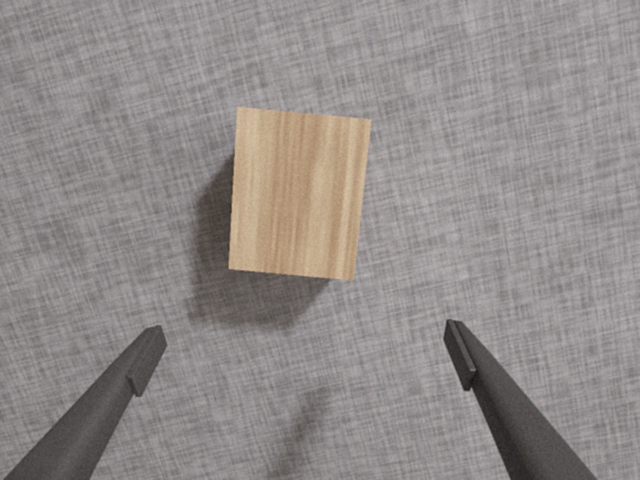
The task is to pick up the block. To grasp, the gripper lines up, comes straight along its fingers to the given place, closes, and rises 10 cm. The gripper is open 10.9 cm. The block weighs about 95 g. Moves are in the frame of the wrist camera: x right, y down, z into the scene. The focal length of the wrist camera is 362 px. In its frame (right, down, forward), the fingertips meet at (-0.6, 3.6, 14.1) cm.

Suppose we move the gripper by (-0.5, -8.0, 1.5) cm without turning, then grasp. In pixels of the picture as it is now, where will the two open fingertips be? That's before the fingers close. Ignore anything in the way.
(168, 141) and (421, 133)

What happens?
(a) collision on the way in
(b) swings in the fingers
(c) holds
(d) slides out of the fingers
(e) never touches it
c

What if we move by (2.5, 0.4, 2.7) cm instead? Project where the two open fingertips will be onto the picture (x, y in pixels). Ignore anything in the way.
(243, 327) and (478, 322)

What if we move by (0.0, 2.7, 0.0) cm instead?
(164, 402) and (444, 397)

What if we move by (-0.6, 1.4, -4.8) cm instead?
(62, 438) and (485, 431)

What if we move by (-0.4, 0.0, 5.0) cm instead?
(197, 310) and (403, 305)

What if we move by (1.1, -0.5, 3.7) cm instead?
(218, 304) and (440, 299)

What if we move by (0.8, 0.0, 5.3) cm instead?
(221, 309) and (425, 304)

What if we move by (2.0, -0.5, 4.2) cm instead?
(238, 303) and (454, 298)

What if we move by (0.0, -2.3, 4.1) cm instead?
(200, 267) and (415, 262)
